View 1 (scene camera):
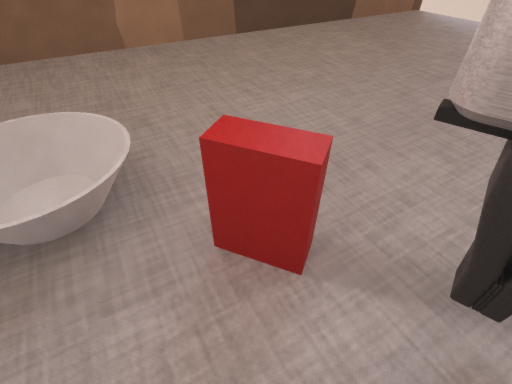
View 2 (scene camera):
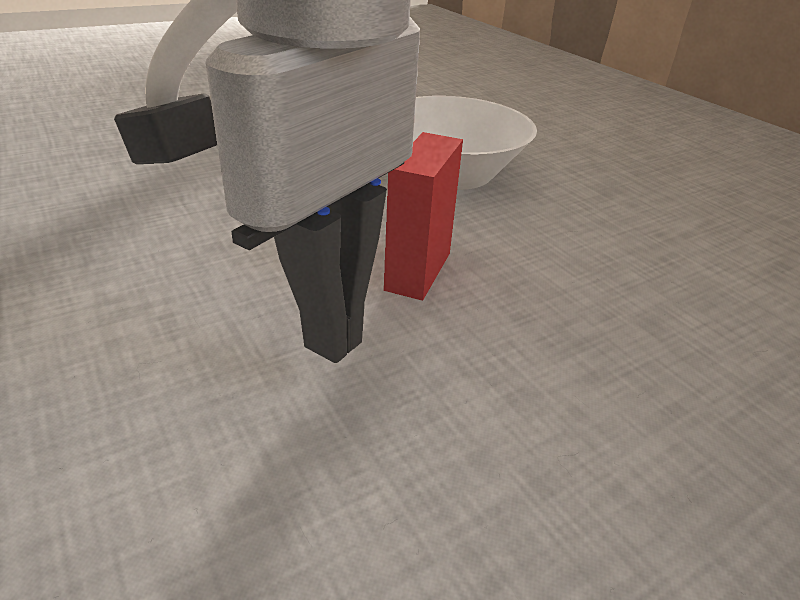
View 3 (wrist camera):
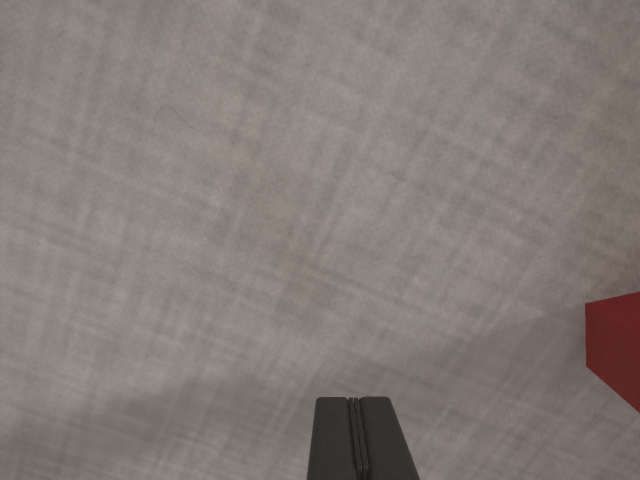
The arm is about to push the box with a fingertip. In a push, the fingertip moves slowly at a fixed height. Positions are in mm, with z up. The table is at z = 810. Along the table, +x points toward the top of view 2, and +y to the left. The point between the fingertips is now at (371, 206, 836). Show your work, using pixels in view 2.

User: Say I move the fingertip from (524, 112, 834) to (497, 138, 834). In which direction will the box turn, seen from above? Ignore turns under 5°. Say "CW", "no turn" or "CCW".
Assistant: Center of mass: (422, 216)
Path: (482, 210) to (448, 227)
Looking along the push, its line passes 1 mm left of the center of mass.
That leaves almost no lever to turn it.
Answer: no turn
